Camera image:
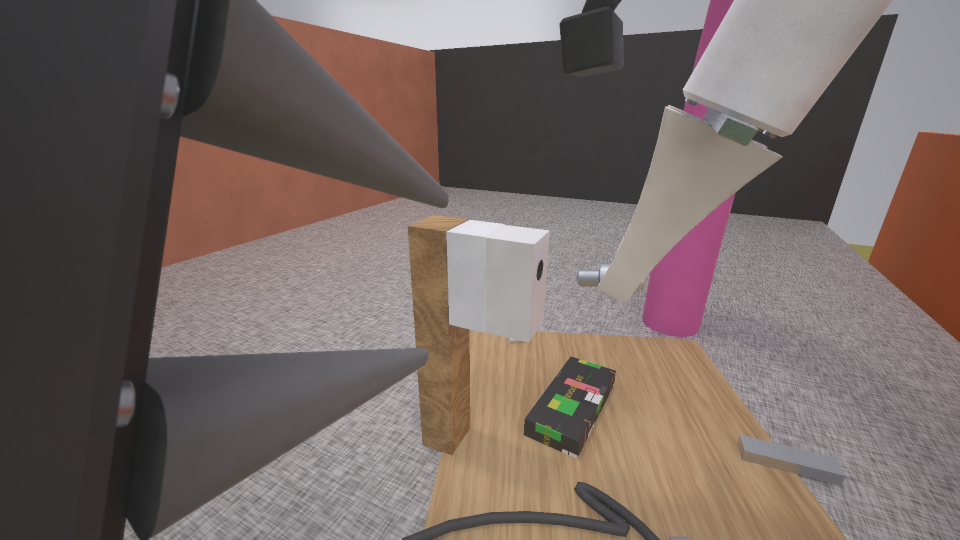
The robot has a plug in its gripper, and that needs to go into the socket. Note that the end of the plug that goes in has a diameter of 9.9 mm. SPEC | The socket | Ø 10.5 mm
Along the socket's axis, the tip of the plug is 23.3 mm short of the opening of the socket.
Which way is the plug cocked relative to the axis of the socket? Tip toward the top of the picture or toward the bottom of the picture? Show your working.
Tip at [577, 277]
10 mm back along its center line: [595, 278]
If it were straight, that would be at [595, 280]
The difference has a component of 2.6 px toward the top of the picture
At about 1.72 px/mm, that's 2.6 / 1.72 = 1.5 mm
Its back end leans asin(1.5 / 10) = 9° that way, so its tip points toward the bottom of the picture
So: down
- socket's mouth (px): [540, 270]
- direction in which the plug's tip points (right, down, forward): [-0.90, -0.01, 0.44]
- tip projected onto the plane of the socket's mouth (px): [539, 271]
